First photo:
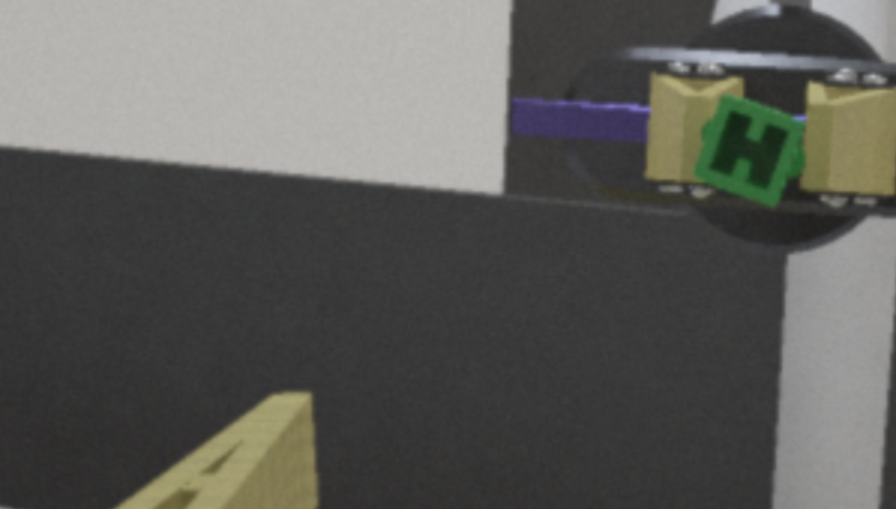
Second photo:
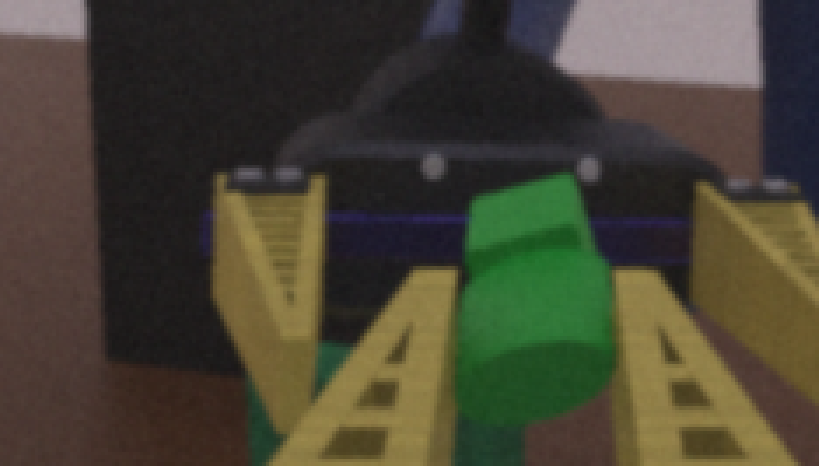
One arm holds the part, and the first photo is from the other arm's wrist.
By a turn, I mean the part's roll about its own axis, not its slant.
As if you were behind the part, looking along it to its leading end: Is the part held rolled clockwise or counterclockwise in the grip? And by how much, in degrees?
Counterclockwise, 16°
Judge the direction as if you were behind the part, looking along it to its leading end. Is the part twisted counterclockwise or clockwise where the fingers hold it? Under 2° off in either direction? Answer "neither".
Counterclockwise
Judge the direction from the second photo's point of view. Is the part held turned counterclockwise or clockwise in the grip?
Counterclockwise
